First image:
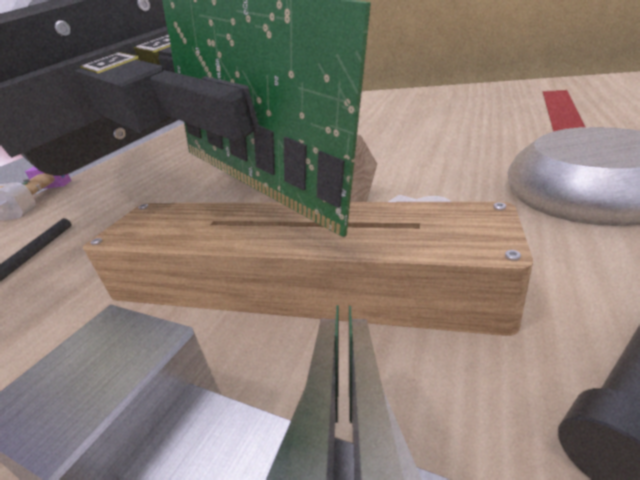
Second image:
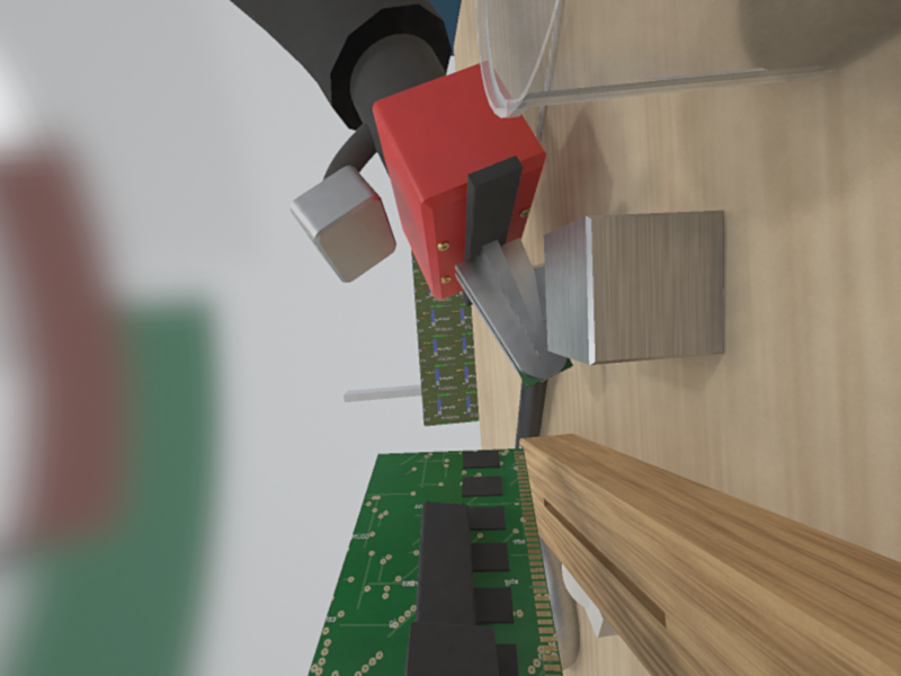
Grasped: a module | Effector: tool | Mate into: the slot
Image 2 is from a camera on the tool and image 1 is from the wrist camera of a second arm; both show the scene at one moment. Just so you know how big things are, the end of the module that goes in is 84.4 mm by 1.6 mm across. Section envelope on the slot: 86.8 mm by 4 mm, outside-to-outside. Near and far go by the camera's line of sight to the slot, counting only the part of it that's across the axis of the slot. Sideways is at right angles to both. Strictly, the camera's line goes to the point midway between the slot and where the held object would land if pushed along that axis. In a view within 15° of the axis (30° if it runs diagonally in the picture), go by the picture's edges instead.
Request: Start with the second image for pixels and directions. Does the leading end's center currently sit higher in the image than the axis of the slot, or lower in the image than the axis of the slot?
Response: higher
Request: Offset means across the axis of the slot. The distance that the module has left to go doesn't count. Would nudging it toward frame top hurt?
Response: Yes
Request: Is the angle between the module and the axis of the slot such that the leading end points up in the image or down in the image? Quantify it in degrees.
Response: down, 6°
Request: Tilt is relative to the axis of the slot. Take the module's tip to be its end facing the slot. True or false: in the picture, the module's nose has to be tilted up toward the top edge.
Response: True
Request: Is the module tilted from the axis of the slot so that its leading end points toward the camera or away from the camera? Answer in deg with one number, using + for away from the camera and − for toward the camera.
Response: -9
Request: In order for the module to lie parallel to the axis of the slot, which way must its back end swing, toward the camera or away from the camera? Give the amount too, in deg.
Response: toward, 9°
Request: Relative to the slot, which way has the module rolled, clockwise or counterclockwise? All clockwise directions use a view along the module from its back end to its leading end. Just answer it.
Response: clockwise
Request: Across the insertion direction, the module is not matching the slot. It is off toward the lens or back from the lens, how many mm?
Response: Toward the lens, 16 mm.
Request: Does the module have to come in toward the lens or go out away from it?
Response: out
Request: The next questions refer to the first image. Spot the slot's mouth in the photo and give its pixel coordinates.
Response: (306, 224)
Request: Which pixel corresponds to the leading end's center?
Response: (255, 187)
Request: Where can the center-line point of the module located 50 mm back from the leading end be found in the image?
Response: (244, 29)
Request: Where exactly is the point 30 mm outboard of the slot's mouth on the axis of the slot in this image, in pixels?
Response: (293, 151)
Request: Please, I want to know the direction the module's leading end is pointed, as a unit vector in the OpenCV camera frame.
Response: [-0.04, 0.81, 0.59]
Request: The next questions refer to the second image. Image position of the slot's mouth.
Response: (585, 542)
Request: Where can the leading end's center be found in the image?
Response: (539, 540)
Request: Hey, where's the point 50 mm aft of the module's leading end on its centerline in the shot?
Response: (379, 543)
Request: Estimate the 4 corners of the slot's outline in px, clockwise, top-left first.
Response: (543, 497), (664, 611), (666, 629), (544, 506)
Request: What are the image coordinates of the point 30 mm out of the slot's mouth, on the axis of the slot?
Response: (500, 554)
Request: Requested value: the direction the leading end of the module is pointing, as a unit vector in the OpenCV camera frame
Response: [0.99, -0.06, -0.09]
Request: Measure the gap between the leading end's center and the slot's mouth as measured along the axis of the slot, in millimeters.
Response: 20 mm
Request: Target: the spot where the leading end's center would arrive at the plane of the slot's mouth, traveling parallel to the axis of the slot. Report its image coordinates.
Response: (602, 532)
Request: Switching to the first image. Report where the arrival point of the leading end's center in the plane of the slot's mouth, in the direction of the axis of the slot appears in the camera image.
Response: (266, 235)
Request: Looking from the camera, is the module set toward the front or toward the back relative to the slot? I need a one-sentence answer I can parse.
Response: It is set toward the front.
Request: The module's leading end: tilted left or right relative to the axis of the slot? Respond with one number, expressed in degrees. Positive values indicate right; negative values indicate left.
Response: -9
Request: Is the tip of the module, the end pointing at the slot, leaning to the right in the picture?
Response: No
